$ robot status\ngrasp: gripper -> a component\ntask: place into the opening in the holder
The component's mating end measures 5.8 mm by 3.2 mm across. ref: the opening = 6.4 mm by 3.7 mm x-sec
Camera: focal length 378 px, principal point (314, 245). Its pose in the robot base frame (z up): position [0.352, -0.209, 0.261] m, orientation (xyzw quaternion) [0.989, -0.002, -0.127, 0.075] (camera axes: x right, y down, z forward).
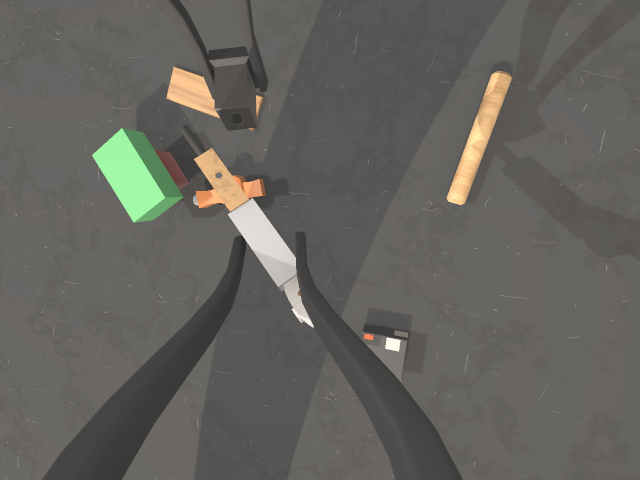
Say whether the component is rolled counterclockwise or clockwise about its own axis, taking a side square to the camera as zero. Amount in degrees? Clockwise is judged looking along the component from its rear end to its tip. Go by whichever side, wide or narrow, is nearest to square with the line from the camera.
2.1° clockwise
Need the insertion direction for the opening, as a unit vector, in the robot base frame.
[-0.14, 0.93, -0.35]
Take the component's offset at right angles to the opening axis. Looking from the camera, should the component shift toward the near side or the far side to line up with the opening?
Near side
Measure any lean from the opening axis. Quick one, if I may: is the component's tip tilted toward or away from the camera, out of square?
Away
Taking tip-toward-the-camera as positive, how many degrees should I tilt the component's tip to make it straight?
11.2 degrees
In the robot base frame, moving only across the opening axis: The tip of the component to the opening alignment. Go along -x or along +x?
+x
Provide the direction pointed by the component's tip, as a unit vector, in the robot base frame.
[-0.63, 0.75, -0.19]
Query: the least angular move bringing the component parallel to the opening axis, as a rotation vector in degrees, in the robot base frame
[-6, -12, -29]
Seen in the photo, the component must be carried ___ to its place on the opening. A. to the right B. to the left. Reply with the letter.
A
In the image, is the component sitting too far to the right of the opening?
No
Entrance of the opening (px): (236, 119)
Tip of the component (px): (185, 129)
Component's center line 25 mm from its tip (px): (222, 181)
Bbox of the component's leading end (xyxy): [180, 124, 190, 135]
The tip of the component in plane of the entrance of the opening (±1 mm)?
Yes
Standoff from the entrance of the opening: 1.0 mm
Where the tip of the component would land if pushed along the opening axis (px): (185, 127)
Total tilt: 31.7°
